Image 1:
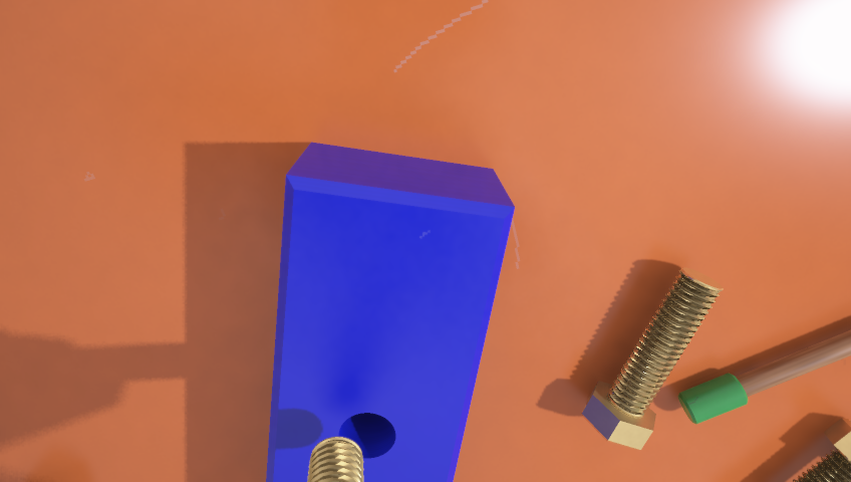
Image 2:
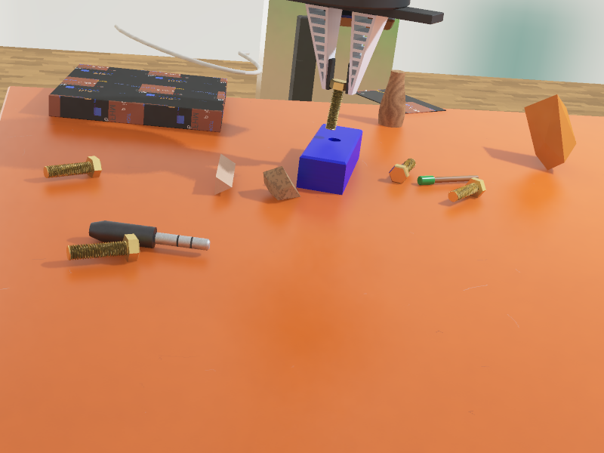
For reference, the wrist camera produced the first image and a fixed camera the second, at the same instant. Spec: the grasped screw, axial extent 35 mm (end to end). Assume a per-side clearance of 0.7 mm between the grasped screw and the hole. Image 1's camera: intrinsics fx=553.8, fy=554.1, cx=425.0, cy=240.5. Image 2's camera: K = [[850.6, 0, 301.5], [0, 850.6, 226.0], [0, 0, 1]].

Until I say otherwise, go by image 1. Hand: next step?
Swing the grasped screw's tail end 4° left and 3° away from the camera, pivoting on its tip. Move the grasped screw 4.3 mm right and 1.8 mm away from the camera. Then push it straight in.

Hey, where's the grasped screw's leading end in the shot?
[336, 456]

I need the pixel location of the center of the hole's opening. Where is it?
[367, 436]

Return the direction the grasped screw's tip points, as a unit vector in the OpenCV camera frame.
[-0.11, -0.32, 0.94]

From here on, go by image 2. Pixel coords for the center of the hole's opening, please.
[334, 139]

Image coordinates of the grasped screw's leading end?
[330, 128]

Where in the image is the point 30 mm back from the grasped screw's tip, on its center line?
[338, 88]

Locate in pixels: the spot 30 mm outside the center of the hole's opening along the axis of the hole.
[339, 99]

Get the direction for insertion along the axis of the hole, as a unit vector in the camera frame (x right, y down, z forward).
[-0.11, 0.92, 0.37]

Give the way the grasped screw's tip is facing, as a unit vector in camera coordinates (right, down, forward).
[-0.20, 0.93, 0.32]

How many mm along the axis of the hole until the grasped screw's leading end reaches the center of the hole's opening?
7.1 mm

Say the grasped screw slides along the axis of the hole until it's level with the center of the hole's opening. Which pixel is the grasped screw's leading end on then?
[329, 138]

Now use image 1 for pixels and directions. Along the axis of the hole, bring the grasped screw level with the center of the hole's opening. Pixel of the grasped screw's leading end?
[342, 424]

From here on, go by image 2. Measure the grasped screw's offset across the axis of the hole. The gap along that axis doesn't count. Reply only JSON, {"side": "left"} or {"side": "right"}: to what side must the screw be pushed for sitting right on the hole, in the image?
{"side": "right"}

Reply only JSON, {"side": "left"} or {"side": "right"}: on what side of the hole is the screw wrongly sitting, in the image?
{"side": "left"}

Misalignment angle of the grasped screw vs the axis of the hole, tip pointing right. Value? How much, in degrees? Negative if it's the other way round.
-5

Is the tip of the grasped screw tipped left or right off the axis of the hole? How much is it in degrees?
Left, 5°
